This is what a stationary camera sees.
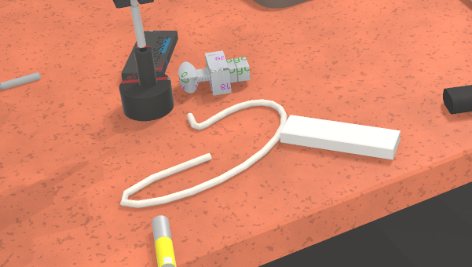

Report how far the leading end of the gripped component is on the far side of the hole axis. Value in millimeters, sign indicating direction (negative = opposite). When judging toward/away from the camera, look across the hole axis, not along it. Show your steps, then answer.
Lower end at (141, 46), hole at (142, 49)
Gap along the axis ≈ 13.5 mm
Pushed straight in, it lands at (144, 62)
Its miss has a component of 13.4 px towards the camera
Scale that way ≈ 0.66 px/mm
Offset = 13.4 / 0.66 = 20.3 mm
So: -20.3
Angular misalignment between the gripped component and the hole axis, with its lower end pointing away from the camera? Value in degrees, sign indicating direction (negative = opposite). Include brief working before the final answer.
If it were straight, the gripped component would be seen about 62° from end-on
It's seen about 61° from end-on
Its rear end leans 62 - 61 = 1° towards the camera, so its lower end points away from the camera
So: 1
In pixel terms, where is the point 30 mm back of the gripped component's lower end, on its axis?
(134, 8)
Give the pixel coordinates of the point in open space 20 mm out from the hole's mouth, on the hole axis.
(139, 24)
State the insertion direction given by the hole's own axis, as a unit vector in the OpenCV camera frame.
[0.06, 0.83, 0.56]
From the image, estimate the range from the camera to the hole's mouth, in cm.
61.9 cm
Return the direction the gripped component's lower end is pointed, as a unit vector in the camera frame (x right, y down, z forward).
[0.08, 0.81, 0.58]
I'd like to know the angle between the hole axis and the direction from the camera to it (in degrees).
62 deg
